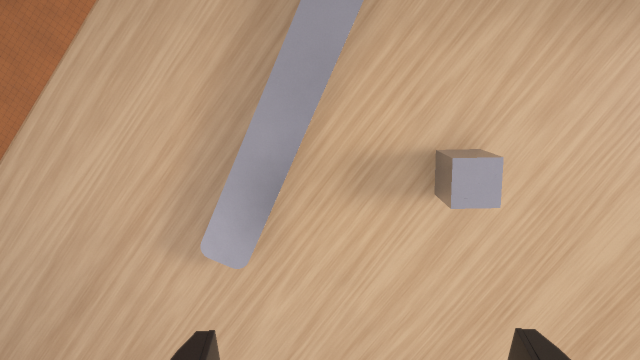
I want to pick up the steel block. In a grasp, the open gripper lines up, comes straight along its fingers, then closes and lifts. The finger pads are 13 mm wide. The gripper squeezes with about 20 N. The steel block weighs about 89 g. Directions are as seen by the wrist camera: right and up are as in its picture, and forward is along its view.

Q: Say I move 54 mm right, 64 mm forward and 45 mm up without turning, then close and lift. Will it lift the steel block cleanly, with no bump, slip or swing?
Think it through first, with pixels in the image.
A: Open fingertips: (380, 182) and (570, 180)
Their height above the table: 19 mm
Way in: clear.
The fingers overlap it by 9 mm from their tips.
Width at the pads: 20 mm
Once gripped, the pads press on it head-on.
Weight: about 89 g
Center of mass: (466, 177)
The pads can hold that.
Answer: Yes.
